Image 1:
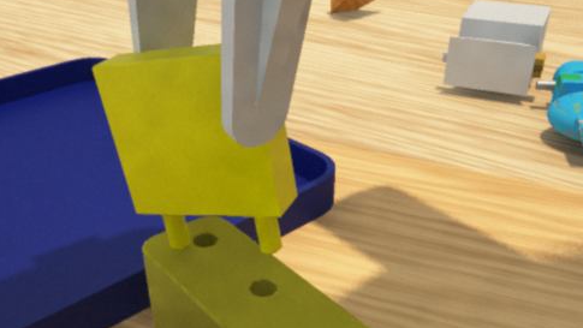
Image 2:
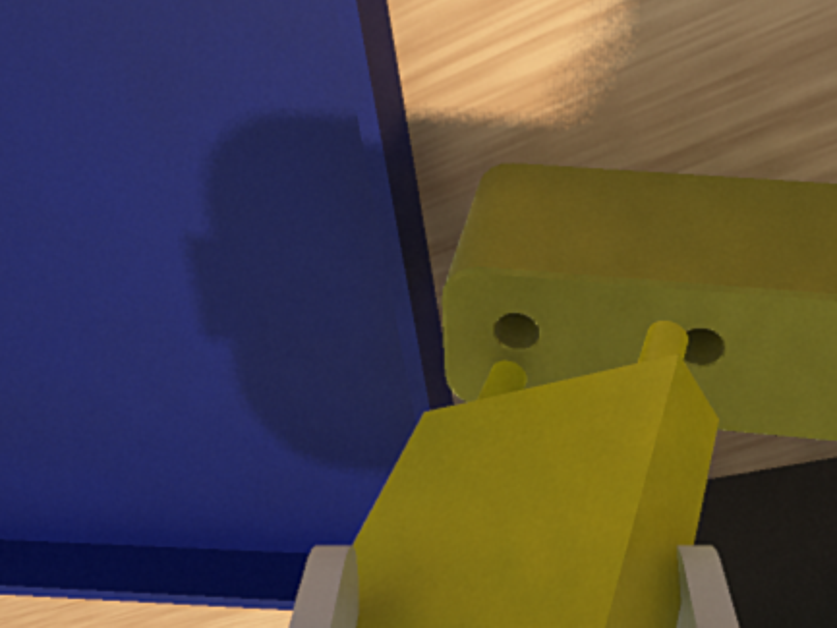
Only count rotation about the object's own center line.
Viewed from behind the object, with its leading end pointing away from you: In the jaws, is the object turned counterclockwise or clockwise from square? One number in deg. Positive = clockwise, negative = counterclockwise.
-32
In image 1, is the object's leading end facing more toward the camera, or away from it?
Away
